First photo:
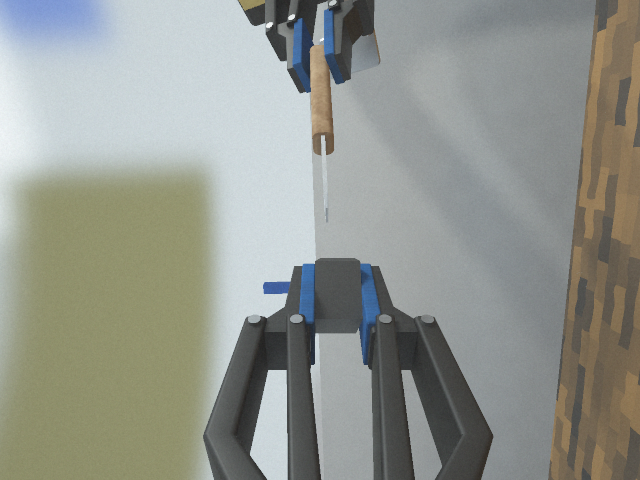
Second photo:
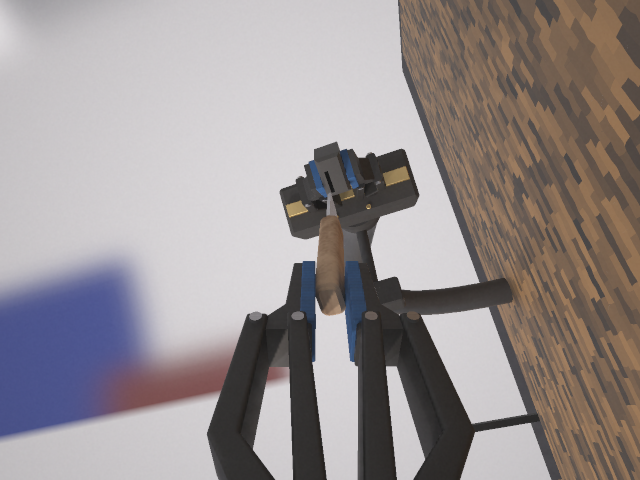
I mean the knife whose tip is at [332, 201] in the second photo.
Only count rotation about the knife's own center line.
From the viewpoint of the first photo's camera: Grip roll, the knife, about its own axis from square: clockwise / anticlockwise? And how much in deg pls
Clockwise, 17 deg

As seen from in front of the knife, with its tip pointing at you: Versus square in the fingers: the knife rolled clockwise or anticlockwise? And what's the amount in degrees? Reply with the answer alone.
Clockwise, 17 deg

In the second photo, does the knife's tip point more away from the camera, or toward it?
Away
